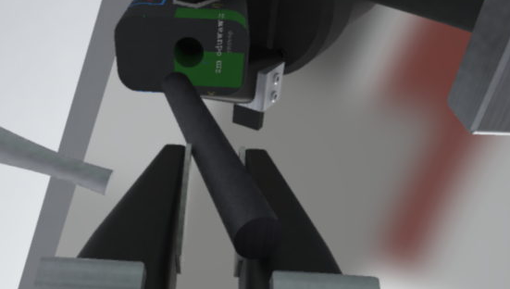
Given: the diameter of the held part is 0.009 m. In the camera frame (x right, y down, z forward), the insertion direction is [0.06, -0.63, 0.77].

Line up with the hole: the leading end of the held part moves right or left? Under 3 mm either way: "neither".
neither

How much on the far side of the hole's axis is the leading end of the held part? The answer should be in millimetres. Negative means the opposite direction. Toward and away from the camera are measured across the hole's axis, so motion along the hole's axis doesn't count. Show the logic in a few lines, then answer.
Leading end at (176, 86), hole at (188, 52)
Gap along the axis ≈ 11.7 mm
Pushed straight in, it lands at (180, 71)
Its miss has a component of 20.7 px away from the camera
Scale that way ≈ 3.04 px/mm
Offset = 20.7 / 3.04 = 6.8 mm
=> 6.8

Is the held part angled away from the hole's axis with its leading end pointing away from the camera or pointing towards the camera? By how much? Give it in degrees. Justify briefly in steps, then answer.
Leading end at (176, 86)
50 mm back along its center line: (217, 161)
If it were straight, that would be at (154, 178)
The difference has a component of 26.1 px towards the camera
At about 3.79 px/mm, that's 26.1 / 3.79 = 6.9 mm
Its back end leans asin(6.9 / 50) = 8° that way, so its leading end points away from the camera
=> Away, 8°

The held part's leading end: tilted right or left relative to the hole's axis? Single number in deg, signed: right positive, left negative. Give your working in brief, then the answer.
Leading end at (176, 86)
50 mm back along its center line: (217, 161)
If it were straight, that would be at (154, 178)
The difference has a component of 56.3 px right
At about 4.53 px/mm, that's 56.3 / 4.53 = 12.4 mm
Its back end leans asin(12.4 / 50) = 14° that way, so its leading end points left
=> -14

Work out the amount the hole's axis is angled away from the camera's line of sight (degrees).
20°

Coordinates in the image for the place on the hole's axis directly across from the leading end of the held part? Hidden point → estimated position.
(185, 66)
